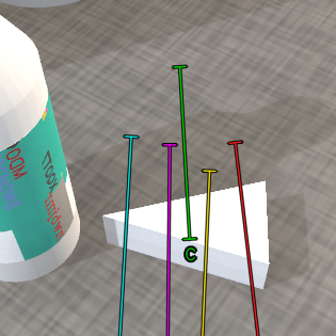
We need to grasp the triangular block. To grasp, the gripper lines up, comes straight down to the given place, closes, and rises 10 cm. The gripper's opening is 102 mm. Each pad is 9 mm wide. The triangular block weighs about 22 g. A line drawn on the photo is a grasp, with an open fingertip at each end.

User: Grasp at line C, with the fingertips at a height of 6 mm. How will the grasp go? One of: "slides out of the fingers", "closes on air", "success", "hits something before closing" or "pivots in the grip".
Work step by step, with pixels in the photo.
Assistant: Open fingertips: (179, 66) and (189, 239)
Way in: a finger hits the triangular block at (200, 225).
Answer: hits something before closing
